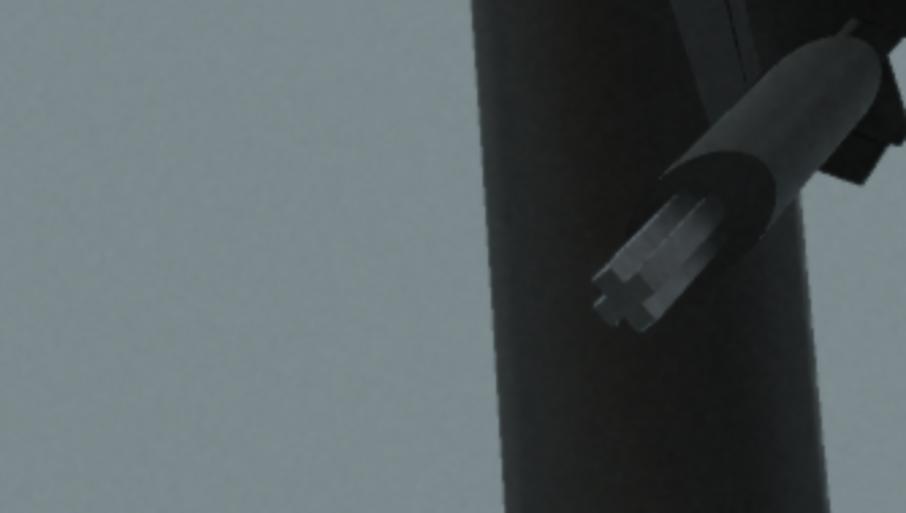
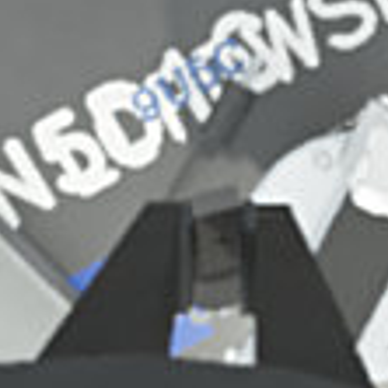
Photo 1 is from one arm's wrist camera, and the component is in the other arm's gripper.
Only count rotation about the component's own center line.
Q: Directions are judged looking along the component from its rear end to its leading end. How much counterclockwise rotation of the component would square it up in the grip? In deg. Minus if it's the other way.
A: -17
